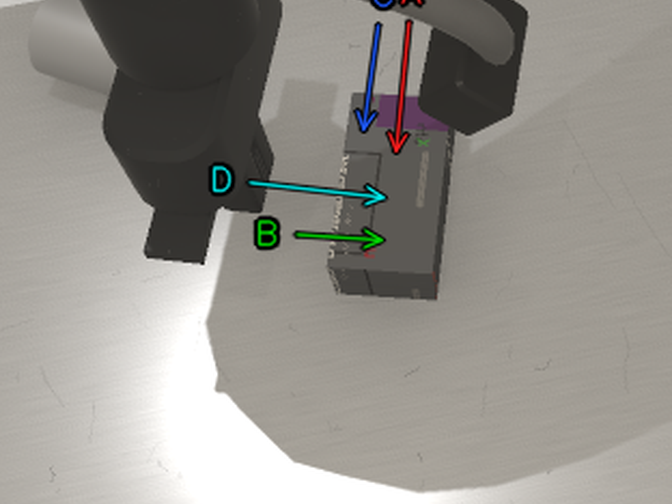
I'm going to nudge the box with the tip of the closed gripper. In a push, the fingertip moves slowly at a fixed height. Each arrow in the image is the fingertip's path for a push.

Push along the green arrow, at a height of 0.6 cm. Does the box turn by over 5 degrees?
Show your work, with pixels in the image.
The push goes from (296, 234) to (381, 240).
In the image, it goes mostly right.
The center of mass is at (394, 195). Projected to the push's height, it's at (395, 203).
The push's line passes below the center of mass.
Pushing right, below the center of mass, turns it counterclockwise.
Answer: Yes.
